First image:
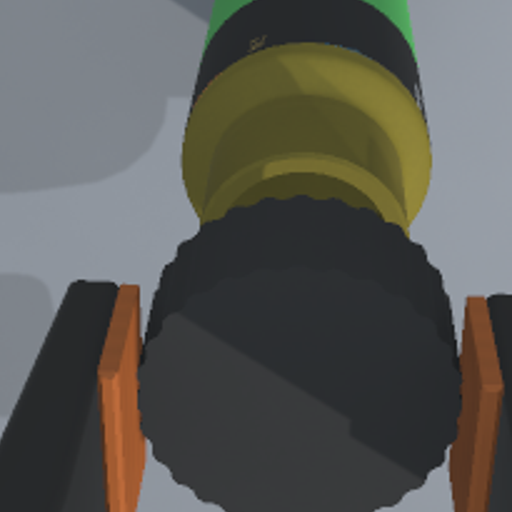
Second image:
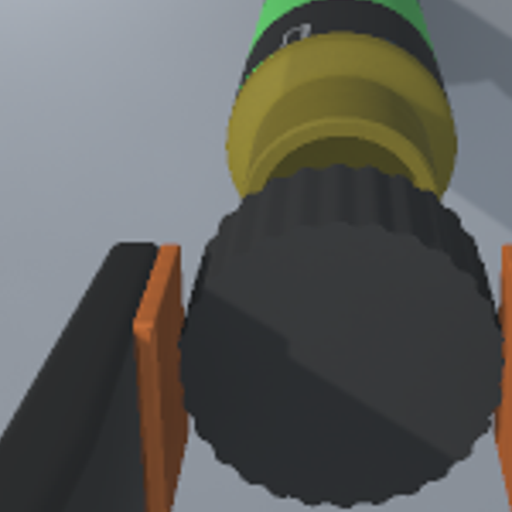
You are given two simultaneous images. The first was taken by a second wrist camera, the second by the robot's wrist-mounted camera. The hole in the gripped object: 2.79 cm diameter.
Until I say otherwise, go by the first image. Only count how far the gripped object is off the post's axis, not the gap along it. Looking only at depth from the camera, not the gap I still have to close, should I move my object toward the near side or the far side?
Toward the far side.
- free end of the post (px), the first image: (303, 248)
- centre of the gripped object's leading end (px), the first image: (301, 325)
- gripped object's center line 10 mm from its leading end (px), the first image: (299, 382)
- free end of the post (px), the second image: (341, 212)
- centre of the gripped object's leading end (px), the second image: (341, 298)
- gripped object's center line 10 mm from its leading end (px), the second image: (341, 350)
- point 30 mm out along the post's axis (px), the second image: (341, 346)
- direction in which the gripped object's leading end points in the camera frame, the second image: [0.00, -0.28, 0.96]
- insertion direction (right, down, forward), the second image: [0.00, -0.28, 0.96]
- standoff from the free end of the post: 18.5 mm
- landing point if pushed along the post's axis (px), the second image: (341, 223)
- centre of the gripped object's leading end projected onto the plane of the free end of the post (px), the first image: (303, 238)
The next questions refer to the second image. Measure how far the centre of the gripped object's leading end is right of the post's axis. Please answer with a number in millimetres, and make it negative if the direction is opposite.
0.0
